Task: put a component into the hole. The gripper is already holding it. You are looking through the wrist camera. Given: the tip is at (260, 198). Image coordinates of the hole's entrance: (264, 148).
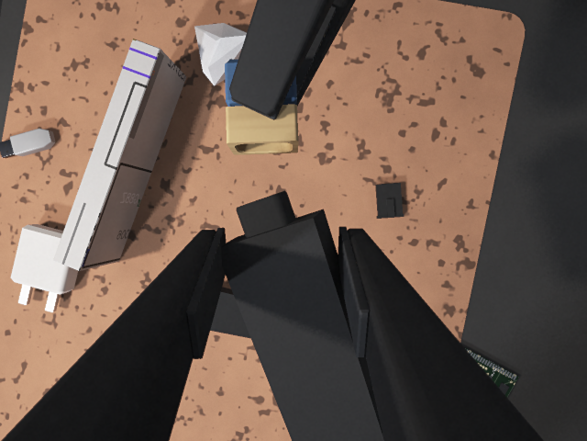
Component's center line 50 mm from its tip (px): (314, 349)
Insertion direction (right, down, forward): [-0.03, -1.00, 0.06]
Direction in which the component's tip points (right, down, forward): [-0.33, -0.94, -0.09]
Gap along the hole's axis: 15.1 mm
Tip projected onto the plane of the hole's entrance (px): (259, 149)
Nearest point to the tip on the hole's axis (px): (265, 198)
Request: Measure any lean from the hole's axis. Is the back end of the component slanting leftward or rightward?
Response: It slants rightward.
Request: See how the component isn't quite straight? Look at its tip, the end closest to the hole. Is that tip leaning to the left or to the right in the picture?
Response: Left
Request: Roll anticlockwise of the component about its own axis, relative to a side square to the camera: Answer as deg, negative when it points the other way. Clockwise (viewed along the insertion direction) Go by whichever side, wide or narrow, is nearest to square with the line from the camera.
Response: 19.7
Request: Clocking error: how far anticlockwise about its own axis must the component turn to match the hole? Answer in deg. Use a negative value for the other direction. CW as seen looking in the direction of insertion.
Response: -16.2
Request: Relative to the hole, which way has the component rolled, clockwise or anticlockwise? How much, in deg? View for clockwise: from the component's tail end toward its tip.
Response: Anticlockwise, 16.2°
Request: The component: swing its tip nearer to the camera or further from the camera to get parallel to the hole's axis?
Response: Further
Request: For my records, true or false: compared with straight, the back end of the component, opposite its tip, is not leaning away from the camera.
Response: False
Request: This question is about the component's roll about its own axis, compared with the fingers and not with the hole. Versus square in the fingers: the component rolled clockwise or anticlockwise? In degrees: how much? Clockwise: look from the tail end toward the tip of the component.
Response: Anticlockwise, 14.7°
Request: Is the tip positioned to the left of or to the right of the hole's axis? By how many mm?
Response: Left, 1.5 mm
